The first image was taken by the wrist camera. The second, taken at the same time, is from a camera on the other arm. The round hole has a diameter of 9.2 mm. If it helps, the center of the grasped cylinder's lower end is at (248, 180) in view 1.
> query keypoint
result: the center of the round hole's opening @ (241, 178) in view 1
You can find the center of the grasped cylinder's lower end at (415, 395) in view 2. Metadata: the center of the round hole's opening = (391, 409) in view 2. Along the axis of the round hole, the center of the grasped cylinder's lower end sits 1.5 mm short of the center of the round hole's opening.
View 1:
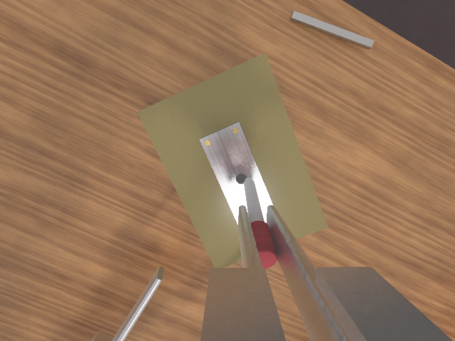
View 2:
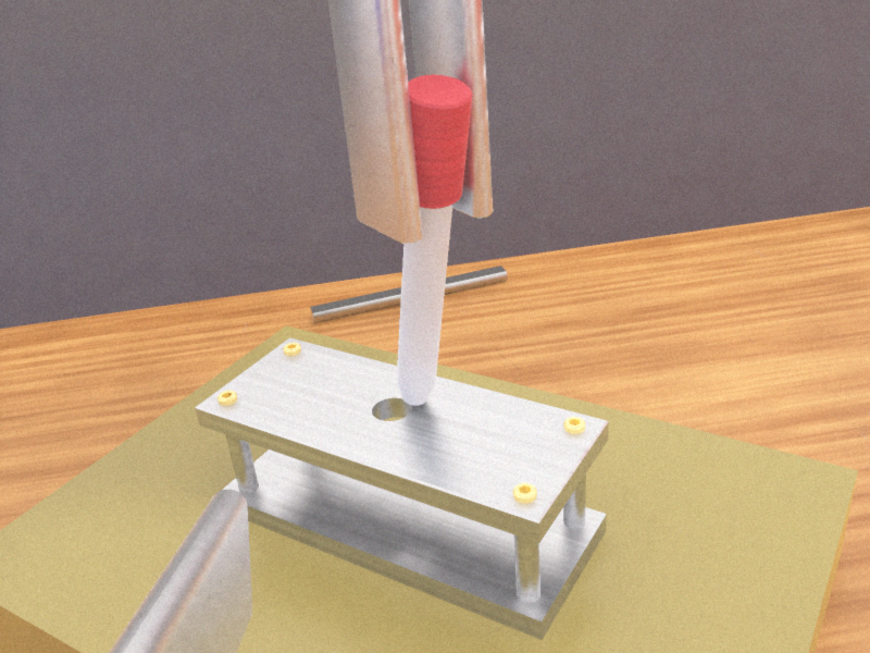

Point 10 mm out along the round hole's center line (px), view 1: (242, 181)
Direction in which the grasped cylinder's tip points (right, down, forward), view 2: [-0.07, 0.74, 0.67]
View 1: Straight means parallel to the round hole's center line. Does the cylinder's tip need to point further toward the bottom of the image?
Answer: Yes
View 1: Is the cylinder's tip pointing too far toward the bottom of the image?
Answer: No
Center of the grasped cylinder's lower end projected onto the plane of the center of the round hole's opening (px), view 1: (248, 180)
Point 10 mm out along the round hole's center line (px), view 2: (387, 372)
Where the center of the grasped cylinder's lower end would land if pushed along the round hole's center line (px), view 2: (415, 401)
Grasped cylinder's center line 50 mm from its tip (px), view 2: (428, 214)
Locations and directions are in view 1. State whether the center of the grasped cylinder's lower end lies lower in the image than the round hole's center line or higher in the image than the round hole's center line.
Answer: Lower
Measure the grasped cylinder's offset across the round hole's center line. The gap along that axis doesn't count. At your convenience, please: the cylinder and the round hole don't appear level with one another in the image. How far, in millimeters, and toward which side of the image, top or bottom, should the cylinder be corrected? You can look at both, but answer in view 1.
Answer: Toward the top, 1.0 mm
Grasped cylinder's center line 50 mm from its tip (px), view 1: (256, 222)
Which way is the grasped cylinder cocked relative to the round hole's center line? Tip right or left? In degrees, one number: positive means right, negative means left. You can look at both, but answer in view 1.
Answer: 1
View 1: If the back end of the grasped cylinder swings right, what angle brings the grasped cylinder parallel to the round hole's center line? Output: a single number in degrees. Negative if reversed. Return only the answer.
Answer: 1
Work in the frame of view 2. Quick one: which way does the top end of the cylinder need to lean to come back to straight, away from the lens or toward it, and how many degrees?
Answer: Away from the lens, 13°
